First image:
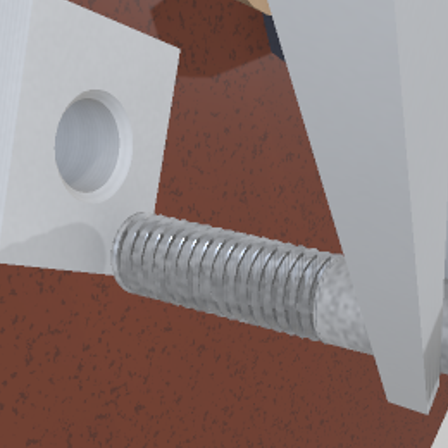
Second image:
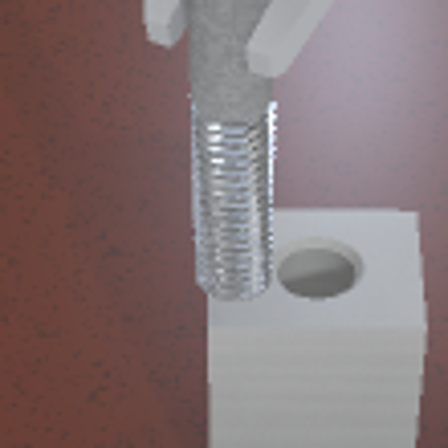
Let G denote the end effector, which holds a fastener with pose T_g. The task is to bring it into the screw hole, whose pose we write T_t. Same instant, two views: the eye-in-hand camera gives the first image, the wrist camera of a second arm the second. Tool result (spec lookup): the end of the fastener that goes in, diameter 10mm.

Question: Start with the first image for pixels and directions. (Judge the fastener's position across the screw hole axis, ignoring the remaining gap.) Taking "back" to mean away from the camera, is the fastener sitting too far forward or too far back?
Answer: too far back

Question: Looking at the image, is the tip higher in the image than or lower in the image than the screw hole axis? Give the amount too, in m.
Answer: 0.0107 m lower
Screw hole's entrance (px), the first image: (95, 147)
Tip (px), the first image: (137, 252)
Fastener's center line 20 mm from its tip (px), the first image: (278, 286)
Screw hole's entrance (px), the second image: (316, 267)
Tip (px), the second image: (234, 278)
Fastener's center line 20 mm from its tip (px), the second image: (232, 151)
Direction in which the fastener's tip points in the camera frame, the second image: [0.00, 0.69, 0.72]
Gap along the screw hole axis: 0.0032 m
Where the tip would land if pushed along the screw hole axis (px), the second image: (234, 296)
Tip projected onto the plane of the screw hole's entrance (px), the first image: (116, 247)

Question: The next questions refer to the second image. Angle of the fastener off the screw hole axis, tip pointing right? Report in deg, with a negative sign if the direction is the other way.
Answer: 0
